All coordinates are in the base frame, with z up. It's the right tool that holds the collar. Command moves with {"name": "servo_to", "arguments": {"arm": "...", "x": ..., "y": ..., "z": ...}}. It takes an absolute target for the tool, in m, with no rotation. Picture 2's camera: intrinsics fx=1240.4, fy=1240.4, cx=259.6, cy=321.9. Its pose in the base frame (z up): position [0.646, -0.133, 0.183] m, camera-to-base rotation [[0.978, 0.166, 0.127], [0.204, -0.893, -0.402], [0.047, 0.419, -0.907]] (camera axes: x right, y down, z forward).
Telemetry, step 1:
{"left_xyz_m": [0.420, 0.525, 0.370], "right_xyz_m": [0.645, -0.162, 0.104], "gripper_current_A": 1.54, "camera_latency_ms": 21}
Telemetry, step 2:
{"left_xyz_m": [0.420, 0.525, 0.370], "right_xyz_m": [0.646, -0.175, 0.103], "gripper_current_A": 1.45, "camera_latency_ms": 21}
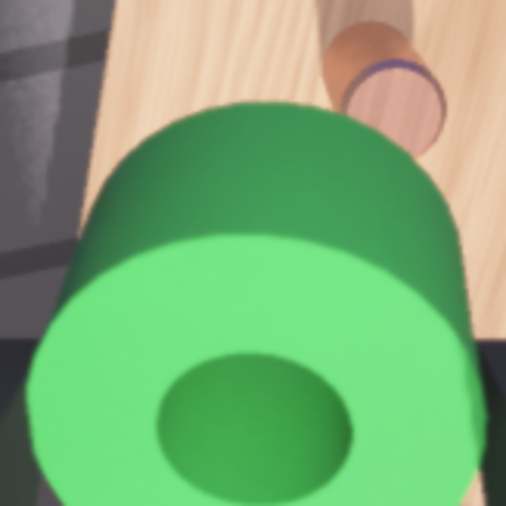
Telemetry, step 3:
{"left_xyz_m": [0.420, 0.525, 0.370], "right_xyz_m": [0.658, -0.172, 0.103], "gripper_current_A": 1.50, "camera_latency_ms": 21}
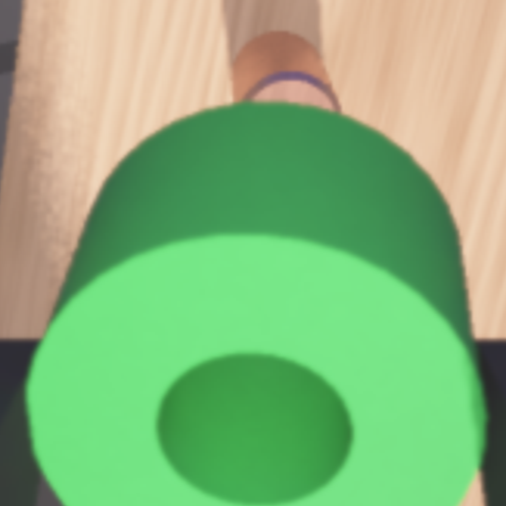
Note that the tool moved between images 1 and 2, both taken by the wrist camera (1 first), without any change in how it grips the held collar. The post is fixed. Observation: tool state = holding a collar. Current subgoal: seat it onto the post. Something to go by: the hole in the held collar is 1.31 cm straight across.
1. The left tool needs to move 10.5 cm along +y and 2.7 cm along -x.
{"name": "servo_to", "arguments": {"arm": "left", "x": 0.393, "y": 0.630, "z": 0.370}}

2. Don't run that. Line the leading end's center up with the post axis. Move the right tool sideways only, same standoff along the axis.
{"name": "servo_to", "arguments": {"arm": "right", "x": 0.663, "y": -0.172, "z": 0.103}}
